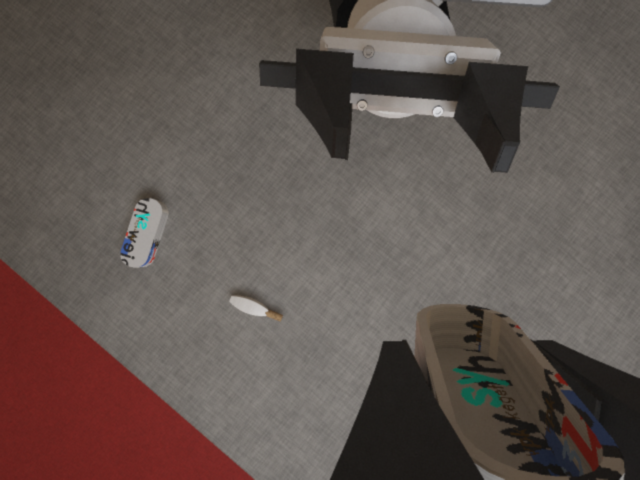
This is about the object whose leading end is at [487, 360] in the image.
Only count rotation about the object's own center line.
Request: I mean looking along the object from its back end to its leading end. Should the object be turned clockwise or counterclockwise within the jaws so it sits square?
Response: clockwise
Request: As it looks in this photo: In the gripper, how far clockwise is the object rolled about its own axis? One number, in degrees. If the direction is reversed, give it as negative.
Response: 9
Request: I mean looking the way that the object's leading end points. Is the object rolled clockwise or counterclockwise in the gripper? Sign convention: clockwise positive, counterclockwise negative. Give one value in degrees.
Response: -9
